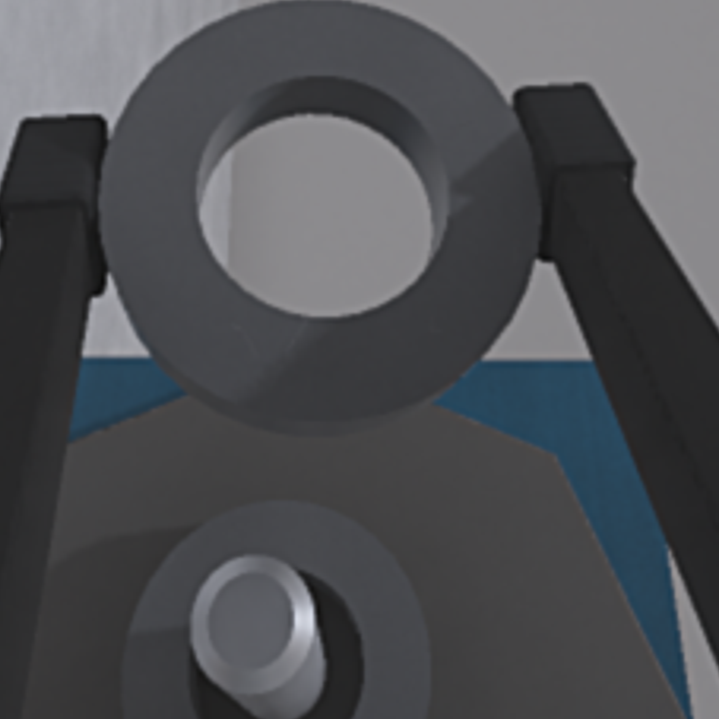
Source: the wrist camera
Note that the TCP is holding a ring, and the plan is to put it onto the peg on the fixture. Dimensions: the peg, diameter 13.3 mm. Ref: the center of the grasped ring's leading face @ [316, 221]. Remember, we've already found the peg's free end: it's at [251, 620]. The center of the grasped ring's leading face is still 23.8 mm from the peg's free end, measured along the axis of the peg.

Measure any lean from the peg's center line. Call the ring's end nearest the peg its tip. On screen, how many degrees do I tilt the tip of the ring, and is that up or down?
7°, down
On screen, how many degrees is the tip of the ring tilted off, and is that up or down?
7°, up
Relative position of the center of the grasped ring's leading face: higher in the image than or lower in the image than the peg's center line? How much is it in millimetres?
Higher, 35 mm
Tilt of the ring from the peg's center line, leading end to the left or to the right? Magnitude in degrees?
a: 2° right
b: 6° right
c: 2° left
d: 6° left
d
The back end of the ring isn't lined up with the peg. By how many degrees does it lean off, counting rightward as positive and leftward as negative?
+6°
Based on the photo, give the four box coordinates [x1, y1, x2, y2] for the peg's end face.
[207, 572, 294, 669]
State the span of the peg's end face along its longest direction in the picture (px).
99 px
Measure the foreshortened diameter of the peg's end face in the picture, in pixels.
86 px
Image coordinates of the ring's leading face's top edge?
[321, 41]
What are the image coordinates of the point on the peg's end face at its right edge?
[294, 620]
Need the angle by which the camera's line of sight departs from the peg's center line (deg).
8°
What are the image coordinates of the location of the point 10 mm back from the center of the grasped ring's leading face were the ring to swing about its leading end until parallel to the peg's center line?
[313, 177]
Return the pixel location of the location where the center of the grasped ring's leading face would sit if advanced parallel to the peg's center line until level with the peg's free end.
[322, 305]
